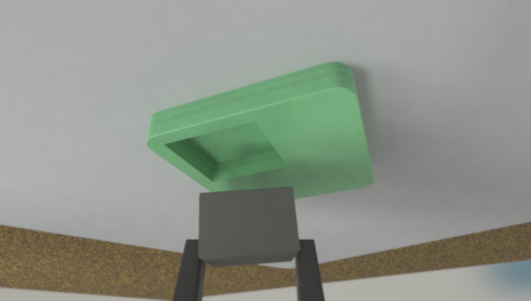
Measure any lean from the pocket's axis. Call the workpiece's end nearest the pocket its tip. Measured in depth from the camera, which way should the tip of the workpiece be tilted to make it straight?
Away from the camera
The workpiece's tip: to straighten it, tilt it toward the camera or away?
Away, by 5°.
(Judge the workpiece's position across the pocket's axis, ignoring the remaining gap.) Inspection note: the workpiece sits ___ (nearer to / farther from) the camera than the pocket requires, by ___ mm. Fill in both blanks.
Farther from, 15.1 mm
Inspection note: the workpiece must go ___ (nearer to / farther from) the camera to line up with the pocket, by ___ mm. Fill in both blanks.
Nearer to, 15.1 mm
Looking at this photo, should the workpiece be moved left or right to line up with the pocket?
It should be moved left.
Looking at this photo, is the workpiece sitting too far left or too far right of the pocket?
It's sitting too far right.
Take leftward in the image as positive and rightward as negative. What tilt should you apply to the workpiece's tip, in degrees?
-3°
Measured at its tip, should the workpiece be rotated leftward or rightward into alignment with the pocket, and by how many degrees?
Rightward, 3°
